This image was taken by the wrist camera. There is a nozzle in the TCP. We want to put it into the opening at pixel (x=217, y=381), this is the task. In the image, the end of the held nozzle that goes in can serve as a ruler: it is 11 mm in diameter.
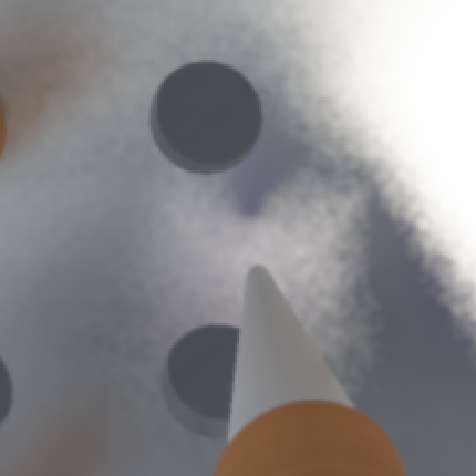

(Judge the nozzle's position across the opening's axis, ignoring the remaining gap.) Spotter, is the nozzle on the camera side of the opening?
Yes
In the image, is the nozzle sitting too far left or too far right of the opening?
Right
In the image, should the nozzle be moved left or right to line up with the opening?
Left
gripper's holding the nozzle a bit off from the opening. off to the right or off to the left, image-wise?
to the right
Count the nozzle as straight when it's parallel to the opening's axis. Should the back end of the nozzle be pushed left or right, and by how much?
Left, 9°
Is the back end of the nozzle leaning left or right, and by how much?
Right, 9°
